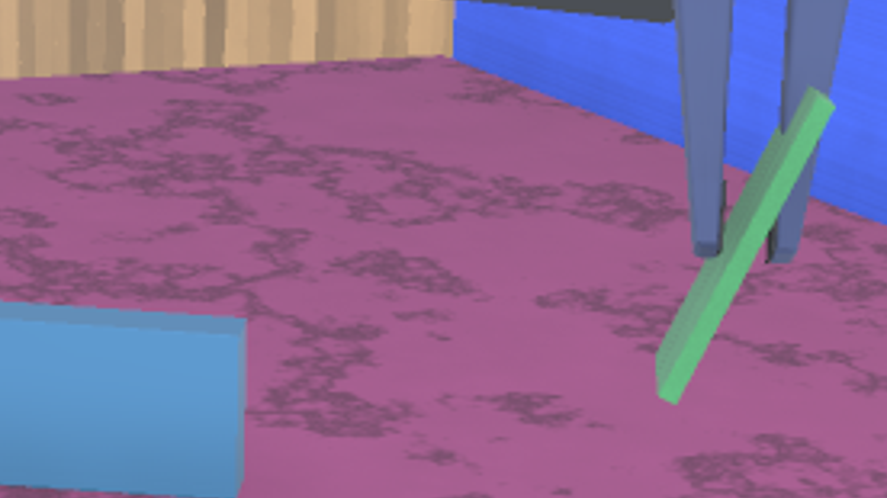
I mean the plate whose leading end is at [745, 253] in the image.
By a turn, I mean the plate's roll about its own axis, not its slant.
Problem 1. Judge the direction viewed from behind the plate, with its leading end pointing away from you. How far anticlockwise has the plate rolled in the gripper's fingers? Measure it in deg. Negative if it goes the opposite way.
24
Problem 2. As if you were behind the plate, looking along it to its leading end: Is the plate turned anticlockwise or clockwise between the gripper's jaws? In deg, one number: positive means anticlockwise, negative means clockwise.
24
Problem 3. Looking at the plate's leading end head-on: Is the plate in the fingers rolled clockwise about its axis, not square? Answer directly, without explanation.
yes
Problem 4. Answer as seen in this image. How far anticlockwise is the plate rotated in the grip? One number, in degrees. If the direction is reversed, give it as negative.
-24
